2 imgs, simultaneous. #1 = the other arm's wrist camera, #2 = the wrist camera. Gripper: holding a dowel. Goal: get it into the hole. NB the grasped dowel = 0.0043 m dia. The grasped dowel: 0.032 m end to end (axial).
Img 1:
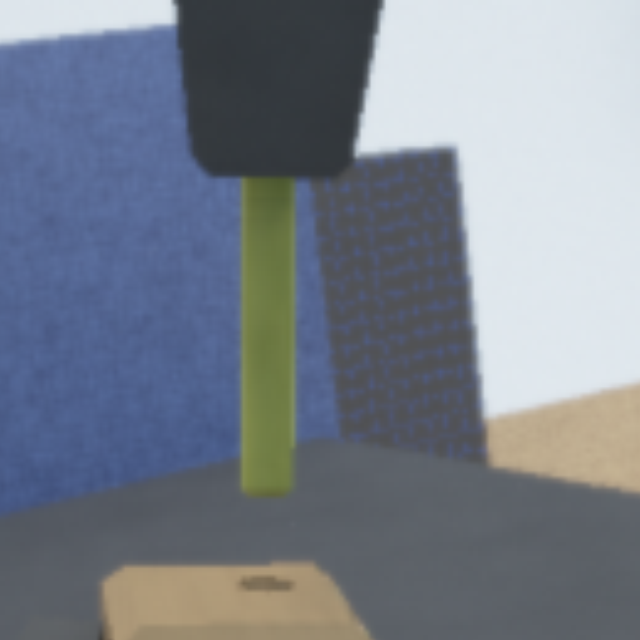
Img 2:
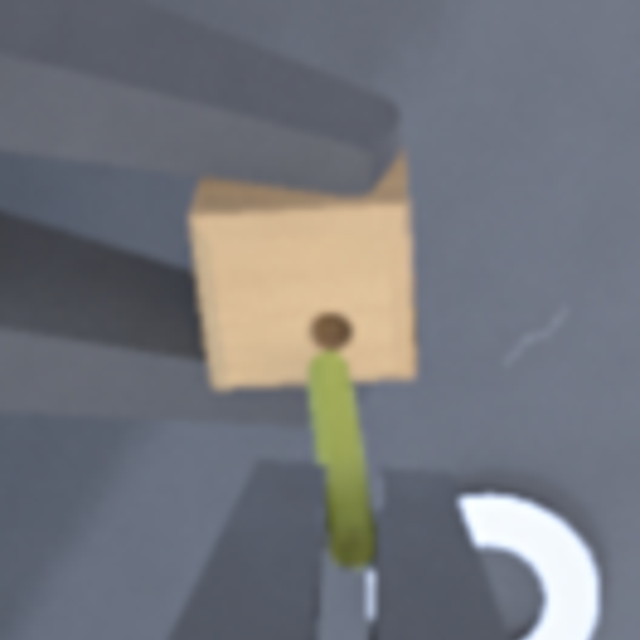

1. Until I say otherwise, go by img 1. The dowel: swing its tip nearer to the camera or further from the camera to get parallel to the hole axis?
further

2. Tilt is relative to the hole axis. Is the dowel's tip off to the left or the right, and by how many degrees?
The right, 2°

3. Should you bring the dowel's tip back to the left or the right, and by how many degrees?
The left, 2°

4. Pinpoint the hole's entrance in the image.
[266, 584]

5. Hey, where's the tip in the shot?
[267, 495]

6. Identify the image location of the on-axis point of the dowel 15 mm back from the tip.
[267, 310]

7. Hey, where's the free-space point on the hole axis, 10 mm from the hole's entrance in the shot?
[270, 464]

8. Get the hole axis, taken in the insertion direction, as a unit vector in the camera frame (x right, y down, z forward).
[-0.04, 0.96, 0.29]

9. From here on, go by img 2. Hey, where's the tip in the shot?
[327, 367]

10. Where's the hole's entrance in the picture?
[331, 332]

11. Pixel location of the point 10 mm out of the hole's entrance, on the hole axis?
[326, 382]

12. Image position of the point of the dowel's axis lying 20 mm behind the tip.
[343, 475]

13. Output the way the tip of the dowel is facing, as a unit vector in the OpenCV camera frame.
[-0.10, -0.53, 0.84]

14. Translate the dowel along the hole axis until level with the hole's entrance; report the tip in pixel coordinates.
[331, 331]

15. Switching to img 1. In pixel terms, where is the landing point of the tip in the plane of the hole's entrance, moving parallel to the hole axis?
[264, 584]

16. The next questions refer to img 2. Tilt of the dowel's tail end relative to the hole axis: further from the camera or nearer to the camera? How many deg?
nearer, 2°

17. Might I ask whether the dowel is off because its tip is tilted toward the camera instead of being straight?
No
